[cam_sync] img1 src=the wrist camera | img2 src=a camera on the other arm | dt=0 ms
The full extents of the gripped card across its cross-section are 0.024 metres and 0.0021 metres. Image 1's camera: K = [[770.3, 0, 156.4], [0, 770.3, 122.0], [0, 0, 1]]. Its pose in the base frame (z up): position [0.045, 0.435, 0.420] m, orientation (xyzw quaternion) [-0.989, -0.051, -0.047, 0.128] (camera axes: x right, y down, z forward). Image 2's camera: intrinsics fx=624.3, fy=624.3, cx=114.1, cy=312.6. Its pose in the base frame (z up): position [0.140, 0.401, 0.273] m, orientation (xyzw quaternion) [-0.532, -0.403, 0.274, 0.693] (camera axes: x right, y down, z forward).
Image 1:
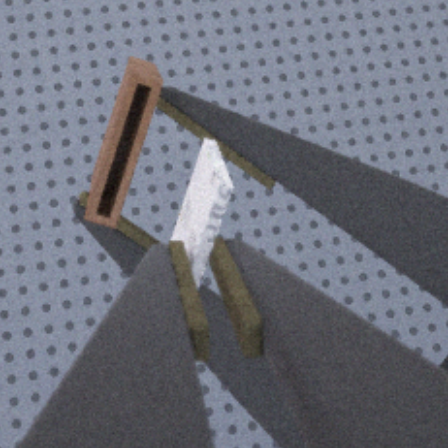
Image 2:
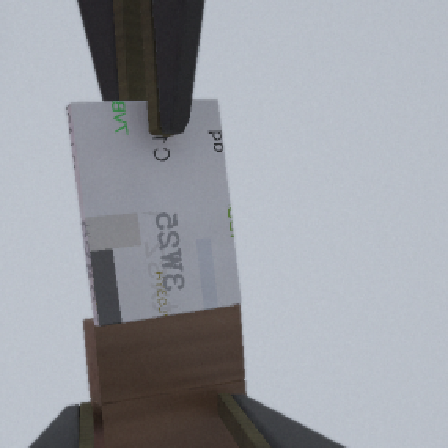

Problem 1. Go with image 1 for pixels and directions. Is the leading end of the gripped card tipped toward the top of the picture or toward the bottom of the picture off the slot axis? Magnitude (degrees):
1 degree up

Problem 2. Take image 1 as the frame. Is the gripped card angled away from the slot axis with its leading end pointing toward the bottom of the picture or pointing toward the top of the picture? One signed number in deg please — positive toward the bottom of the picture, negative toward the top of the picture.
-1

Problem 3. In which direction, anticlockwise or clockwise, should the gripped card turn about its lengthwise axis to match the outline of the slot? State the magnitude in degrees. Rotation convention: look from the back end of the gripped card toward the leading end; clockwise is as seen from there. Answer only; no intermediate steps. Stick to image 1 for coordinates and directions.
1 degree clockwise

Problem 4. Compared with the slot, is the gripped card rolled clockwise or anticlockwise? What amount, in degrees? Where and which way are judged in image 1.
1 degree anticlockwise

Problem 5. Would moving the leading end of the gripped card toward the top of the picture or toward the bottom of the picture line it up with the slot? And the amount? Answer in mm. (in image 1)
9.2 mm up

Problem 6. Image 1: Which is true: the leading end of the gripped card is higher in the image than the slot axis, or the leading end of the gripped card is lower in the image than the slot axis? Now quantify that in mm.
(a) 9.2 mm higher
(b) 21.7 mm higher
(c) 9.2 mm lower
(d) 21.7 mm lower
c

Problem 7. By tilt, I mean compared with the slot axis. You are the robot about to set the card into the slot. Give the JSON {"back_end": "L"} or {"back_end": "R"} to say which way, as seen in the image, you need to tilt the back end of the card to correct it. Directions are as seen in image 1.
{"back_end": "R"}

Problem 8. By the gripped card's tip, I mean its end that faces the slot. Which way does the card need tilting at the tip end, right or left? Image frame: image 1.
Left

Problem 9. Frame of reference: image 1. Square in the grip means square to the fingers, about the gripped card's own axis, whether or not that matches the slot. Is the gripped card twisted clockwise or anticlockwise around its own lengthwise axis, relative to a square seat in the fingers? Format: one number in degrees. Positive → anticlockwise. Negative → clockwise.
-20
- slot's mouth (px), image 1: [123, 151]
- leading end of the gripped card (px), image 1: [189, 202]
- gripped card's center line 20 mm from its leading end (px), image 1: [194, 238]
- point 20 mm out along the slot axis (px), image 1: [123, 176]
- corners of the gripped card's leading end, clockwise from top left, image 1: [204, 137], [215, 141], [174, 265], [163, 262]
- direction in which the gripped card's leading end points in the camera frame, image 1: [0.00, -0.17, 0.99]
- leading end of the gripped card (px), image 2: [170, 314]
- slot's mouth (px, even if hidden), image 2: [162, 310]
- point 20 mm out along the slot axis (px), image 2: [153, 195]
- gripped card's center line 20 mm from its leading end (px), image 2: [154, 182]
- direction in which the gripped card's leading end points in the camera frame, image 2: [0.13, 0.99, 0.06]
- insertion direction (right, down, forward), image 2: [0.09, 0.99, 0.08]
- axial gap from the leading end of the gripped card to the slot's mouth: 0.5 mm
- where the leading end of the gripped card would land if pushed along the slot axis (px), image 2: [171, 318]
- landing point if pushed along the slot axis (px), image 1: [189, 201]

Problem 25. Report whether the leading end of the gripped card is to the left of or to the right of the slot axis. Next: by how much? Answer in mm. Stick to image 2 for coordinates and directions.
1.2 mm right
